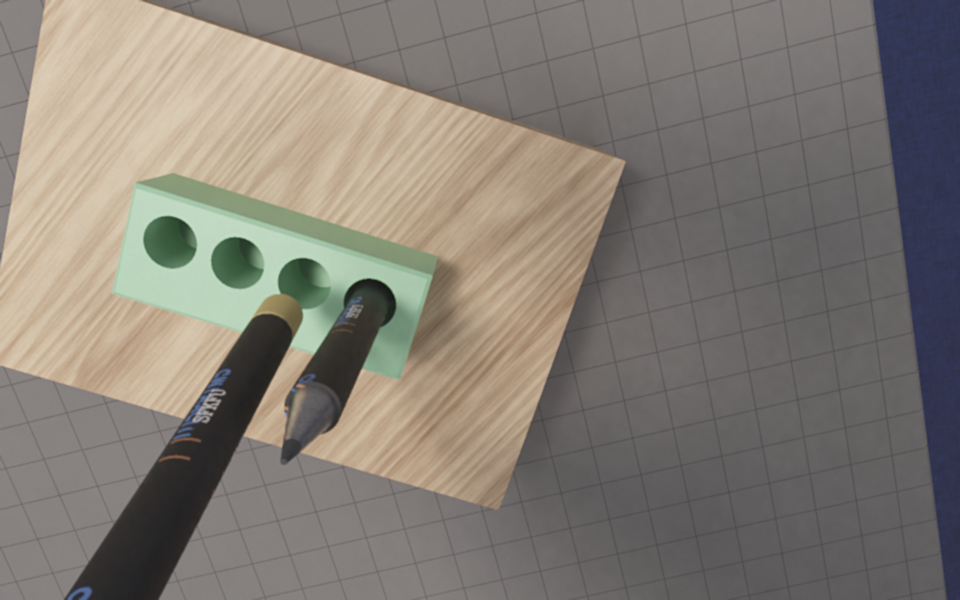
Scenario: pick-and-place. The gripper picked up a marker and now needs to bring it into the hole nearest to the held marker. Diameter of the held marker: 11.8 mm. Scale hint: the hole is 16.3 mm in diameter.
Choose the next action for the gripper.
Swing the marker's back end 8° up in the image, pivoting on its leading end. Then push it straight in.
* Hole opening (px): (304, 283)
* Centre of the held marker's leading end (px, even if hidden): (282, 312)
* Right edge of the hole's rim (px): (330, 283)
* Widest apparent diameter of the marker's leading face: 37 px
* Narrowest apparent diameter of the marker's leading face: 32 px
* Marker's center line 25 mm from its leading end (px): (257, 355)
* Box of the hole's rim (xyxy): [277, 257, 330, 309]
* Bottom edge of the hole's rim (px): (305, 309)
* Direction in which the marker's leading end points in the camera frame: [0.01, -0.39, 0.92]
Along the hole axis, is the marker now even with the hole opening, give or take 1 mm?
No
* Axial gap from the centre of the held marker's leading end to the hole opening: 30 mm
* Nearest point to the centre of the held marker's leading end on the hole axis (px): (279, 310)
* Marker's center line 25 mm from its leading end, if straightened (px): (255, 341)
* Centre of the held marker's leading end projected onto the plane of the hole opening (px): (306, 286)
